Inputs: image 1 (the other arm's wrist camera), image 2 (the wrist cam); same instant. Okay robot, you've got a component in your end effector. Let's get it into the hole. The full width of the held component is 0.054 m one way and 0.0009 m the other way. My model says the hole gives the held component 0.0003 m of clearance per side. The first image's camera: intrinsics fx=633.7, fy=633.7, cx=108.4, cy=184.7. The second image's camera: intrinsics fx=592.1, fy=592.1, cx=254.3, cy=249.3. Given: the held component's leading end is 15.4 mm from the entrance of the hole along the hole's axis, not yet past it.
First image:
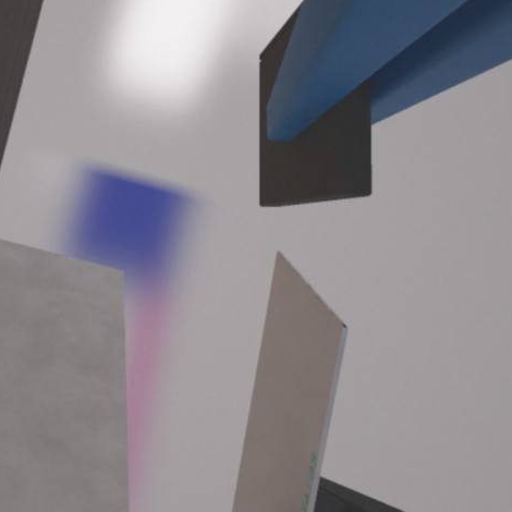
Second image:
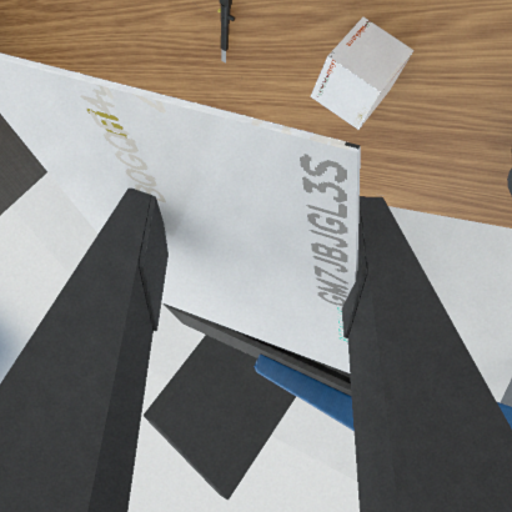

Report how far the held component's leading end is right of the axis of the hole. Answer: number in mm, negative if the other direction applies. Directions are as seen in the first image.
0.4

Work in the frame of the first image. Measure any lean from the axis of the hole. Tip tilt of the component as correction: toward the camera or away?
As correction, the tip should be tilted 9° away from the camera.

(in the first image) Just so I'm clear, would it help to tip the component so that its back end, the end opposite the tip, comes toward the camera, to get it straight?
Yes

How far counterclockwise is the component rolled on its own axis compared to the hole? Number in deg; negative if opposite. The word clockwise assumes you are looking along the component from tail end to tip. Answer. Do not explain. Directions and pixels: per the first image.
2

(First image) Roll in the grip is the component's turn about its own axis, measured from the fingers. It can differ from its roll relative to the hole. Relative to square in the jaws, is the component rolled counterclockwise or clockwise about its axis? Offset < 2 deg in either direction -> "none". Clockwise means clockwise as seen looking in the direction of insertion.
Clockwise

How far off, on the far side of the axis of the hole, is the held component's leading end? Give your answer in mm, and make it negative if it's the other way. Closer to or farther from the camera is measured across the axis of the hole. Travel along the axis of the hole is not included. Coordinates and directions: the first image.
3.6

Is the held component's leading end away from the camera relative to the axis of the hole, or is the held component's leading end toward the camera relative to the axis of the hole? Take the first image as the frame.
Away

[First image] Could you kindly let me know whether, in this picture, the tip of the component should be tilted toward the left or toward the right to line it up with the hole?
The tip should be tilted toward the left.

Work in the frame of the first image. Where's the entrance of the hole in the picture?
(302, 202)

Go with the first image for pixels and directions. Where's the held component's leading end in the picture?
(305, 280)

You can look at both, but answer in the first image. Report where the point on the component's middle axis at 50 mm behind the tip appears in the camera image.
(264, 509)

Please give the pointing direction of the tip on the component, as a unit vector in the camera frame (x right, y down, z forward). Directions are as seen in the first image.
[0.13, -0.98, -0.13]

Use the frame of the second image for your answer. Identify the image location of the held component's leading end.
(247, 332)

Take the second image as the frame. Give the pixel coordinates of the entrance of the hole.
(262, 340)

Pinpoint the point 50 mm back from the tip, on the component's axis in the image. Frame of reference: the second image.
(200, 236)

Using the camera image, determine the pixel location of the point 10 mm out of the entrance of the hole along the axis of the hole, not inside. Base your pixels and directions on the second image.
(262, 336)

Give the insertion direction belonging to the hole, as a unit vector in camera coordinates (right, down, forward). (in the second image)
[0.03, 0.26, 0.96]

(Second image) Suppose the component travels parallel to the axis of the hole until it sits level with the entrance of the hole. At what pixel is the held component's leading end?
(249, 340)

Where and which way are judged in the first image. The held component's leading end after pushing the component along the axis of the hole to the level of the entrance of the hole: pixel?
(304, 203)
